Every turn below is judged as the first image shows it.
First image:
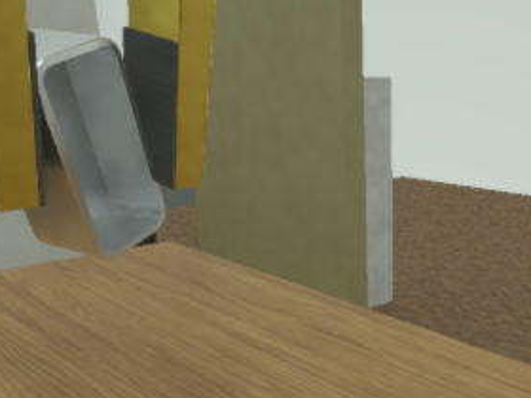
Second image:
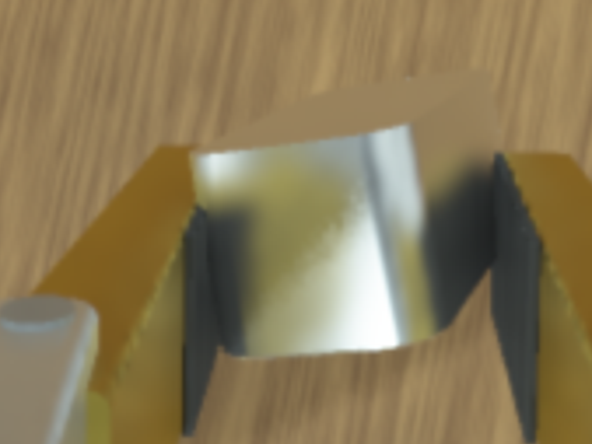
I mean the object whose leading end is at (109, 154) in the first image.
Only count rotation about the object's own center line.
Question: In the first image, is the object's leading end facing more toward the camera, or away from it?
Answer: Toward
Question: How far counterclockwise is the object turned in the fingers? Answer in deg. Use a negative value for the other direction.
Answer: 16.8
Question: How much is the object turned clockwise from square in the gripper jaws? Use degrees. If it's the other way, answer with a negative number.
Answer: -16.8
